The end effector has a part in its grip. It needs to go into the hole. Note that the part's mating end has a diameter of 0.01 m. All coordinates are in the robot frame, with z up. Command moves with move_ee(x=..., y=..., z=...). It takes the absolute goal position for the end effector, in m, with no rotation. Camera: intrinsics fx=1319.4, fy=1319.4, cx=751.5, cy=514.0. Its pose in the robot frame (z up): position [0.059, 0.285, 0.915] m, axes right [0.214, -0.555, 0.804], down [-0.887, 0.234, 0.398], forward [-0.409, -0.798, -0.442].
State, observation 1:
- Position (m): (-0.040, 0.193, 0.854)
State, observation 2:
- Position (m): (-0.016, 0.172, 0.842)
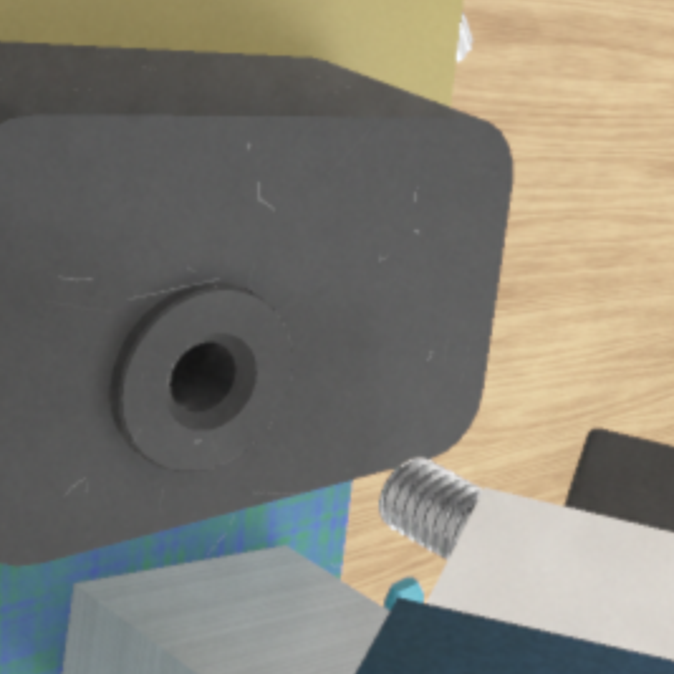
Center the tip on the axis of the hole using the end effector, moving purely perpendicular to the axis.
move_ee(x=-0.016, y=0.172, z=0.842)

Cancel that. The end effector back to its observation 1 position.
move_ee(x=-0.040, y=0.193, z=0.854)
